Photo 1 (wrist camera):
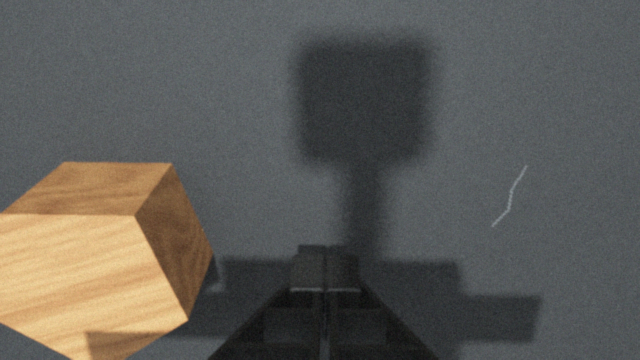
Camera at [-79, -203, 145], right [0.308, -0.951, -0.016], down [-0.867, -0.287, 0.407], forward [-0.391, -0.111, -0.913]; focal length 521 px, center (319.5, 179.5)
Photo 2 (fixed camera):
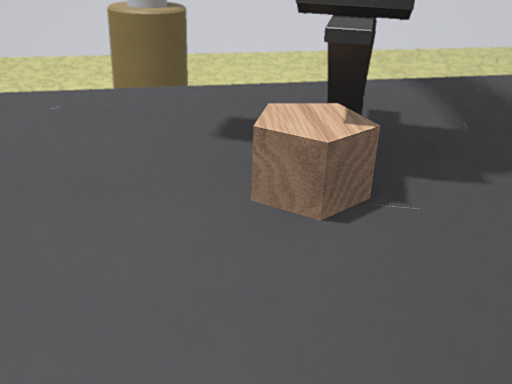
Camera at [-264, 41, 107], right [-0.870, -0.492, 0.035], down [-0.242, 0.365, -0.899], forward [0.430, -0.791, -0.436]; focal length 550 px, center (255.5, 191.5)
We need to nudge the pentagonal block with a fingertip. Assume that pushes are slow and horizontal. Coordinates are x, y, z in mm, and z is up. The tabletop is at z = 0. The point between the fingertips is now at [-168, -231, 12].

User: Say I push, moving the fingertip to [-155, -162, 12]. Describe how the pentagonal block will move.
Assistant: It slides, and turns counterclockwise by about 25° (seen from above).

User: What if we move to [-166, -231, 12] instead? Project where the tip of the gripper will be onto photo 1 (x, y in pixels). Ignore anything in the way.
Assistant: [326, 273]

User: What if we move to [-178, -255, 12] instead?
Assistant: [387, 325]
